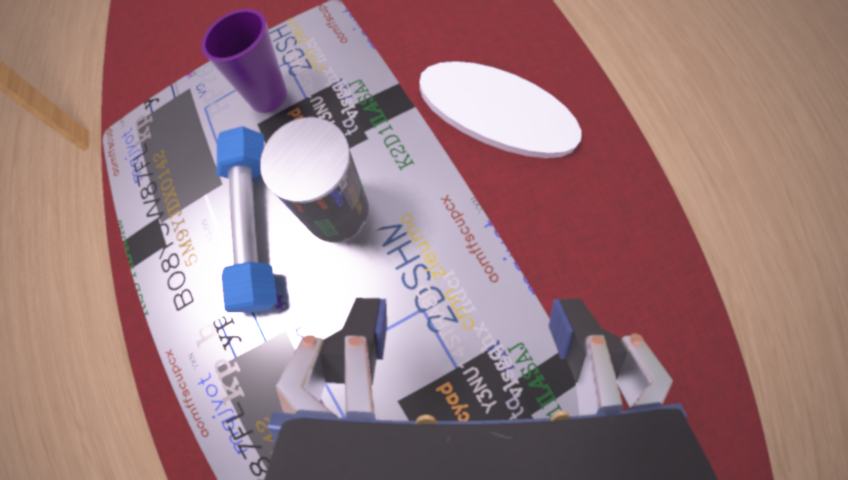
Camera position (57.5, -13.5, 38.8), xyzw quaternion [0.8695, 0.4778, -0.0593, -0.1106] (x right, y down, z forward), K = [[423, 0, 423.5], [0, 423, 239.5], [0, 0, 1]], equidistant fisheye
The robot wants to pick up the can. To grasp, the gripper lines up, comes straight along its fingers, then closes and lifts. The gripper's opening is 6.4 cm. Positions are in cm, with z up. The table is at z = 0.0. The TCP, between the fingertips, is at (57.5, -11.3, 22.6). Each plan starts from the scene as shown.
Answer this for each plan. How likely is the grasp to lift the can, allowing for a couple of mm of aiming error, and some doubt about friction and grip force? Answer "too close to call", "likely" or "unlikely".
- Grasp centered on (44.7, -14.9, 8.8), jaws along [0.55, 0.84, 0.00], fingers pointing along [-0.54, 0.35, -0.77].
unlikely
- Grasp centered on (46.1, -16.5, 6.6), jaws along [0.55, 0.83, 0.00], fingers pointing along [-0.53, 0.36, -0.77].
unlikely
